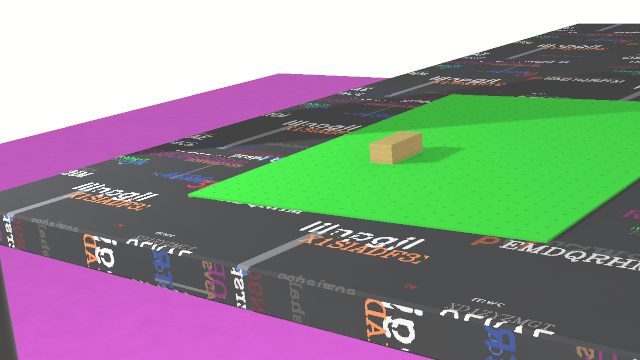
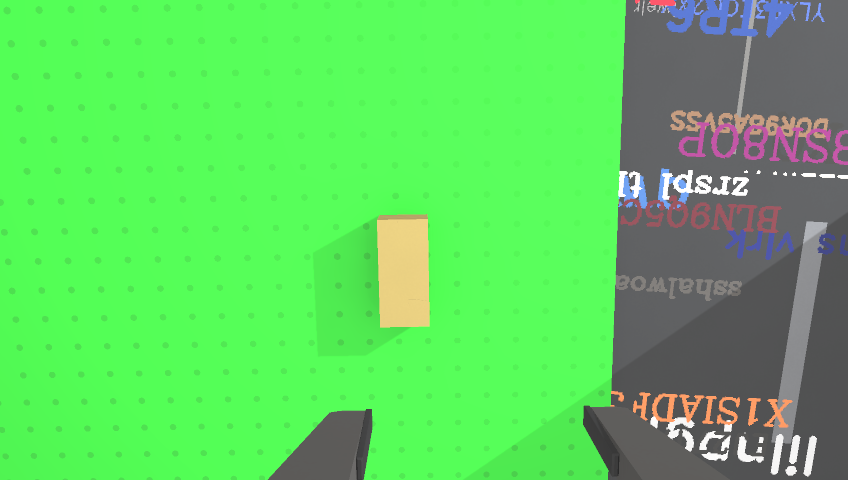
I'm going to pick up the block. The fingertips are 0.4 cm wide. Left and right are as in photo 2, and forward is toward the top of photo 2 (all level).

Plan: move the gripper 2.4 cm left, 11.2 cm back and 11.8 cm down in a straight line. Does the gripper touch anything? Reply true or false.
false
